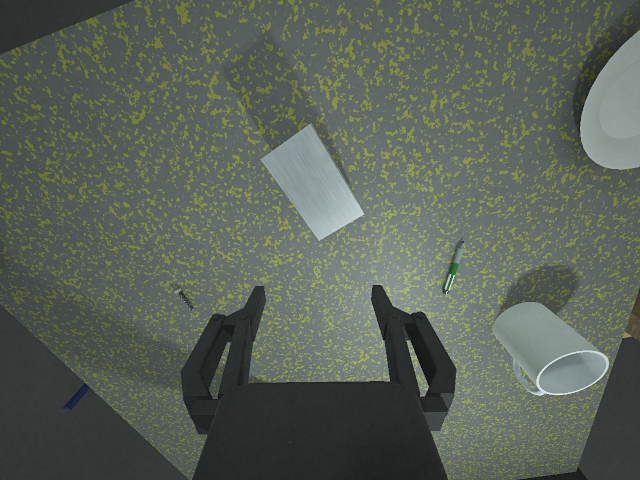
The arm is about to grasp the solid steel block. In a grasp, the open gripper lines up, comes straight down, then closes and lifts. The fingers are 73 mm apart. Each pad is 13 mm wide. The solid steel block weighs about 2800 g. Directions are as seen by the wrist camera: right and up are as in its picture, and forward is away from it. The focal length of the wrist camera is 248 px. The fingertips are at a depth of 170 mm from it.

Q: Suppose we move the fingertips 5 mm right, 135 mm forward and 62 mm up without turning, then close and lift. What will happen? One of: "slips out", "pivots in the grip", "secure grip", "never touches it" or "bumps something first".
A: slips out

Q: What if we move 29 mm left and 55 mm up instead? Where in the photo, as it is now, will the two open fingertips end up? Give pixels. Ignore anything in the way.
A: (222, 212) and (329, 212)

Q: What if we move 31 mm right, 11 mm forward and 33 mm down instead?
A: (310, 336) and (410, 335)
